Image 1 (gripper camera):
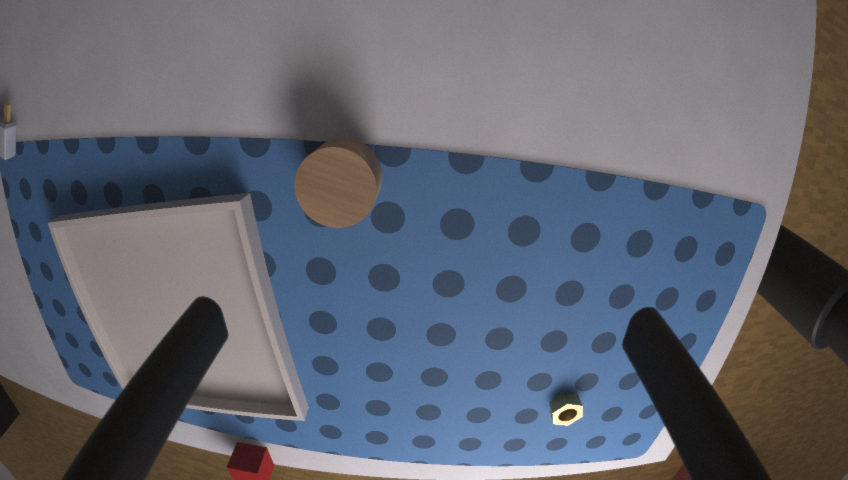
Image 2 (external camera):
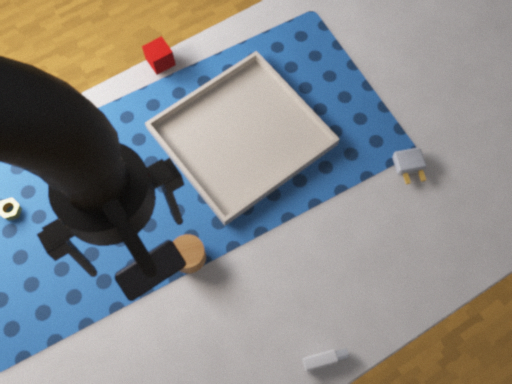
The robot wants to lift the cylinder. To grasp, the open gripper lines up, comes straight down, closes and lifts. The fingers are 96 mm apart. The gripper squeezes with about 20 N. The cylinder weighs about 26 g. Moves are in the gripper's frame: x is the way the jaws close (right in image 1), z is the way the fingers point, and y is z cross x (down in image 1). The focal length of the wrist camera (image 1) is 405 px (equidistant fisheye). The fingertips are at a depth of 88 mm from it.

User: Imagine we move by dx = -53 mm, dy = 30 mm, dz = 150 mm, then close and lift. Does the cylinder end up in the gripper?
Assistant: No

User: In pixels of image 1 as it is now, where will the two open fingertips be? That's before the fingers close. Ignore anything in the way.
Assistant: (264, 212) and (419, 214)

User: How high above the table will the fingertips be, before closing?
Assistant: 7 mm

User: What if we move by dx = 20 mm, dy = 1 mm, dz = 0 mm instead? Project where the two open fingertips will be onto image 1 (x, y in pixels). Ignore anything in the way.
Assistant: (305, 331) and (688, 329)

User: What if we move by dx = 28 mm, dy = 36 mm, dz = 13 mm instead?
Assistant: (355, 396) and (650, 388)

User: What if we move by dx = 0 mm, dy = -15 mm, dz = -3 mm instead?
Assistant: (206, 272) and (647, 283)
